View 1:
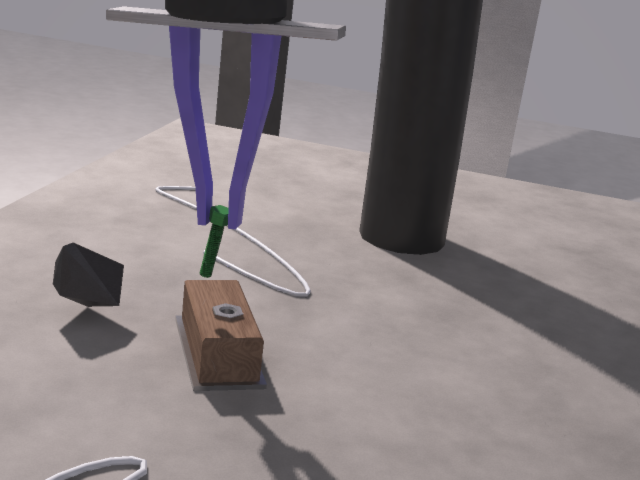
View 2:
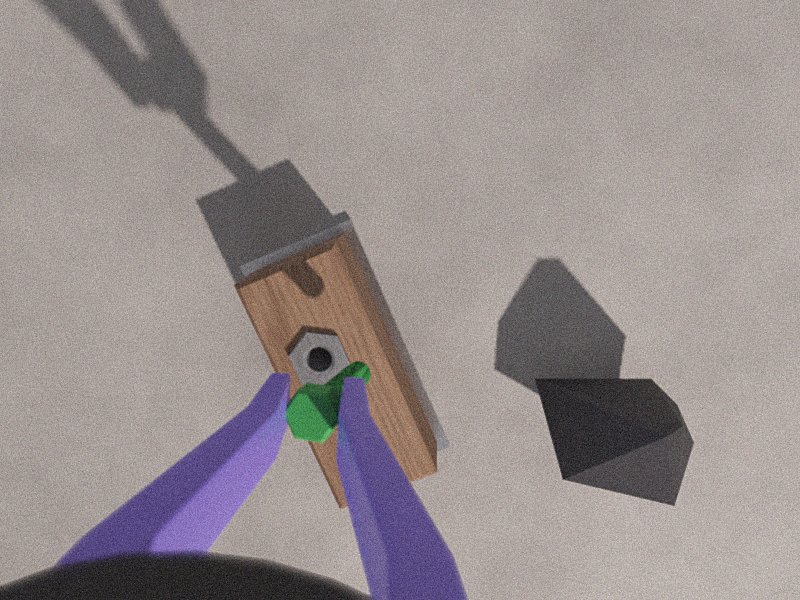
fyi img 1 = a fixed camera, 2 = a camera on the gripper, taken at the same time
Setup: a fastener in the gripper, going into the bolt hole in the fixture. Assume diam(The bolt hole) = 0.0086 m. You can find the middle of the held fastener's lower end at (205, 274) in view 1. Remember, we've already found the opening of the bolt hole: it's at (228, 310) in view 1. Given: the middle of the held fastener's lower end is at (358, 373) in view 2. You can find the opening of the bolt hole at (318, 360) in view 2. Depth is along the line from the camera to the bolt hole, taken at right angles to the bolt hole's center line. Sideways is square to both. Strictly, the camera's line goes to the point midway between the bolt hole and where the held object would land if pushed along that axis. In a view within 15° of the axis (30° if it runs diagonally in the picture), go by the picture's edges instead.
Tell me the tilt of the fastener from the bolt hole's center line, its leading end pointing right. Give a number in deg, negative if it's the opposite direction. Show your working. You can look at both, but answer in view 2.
Leading end at (358, 373)
30 mm back along its center line: (328, 400)
If it were straight, that would be at (347, 407)
The difference has a component of 20.5 px left
At about 3.83 px/mm, that's 20.5 / 3.83 = 5.4 mm
Its tail end leans asin(5.4 / 30) = 10° that way, so its leading end points right
Answer: 10
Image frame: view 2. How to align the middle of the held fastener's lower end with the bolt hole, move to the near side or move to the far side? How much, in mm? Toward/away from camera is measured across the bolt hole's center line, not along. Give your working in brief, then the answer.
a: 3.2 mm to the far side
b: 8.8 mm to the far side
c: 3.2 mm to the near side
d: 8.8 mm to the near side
View 2: leading end at (358, 373), bolt hole at (318, 360)
View 1: leading end at (205, 274), bolt hole at (228, 310)
Let g be the gap along the axis, d the offset away from view 2's camera, and s the offset to the right in view 2
s ≈ 13.2 mm
In view 2 it looks -2.2 mm out along the axis: 0.32 g + 0.95 d - 0.08 s = -2.2
In view 1 it looks 20.4 mm out along the axis: 0.9 g + 0.35 d + 0.25 s = 20.4
Solving: g = 22.4 mm, d = -8.8 mm
Answer: b
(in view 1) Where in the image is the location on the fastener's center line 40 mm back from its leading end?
(220, 217)
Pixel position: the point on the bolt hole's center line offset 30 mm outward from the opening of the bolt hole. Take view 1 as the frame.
(232, 265)
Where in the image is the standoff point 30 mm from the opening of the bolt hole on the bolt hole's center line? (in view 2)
(303, 389)
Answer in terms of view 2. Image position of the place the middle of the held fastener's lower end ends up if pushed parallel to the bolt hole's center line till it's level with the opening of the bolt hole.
(365, 353)
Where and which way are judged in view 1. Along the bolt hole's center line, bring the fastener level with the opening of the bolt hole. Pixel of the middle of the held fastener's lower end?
(202, 307)
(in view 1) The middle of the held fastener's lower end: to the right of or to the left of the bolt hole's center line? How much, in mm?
Left, 15.8 mm
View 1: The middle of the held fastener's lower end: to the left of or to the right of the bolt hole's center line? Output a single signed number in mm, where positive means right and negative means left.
-15.8
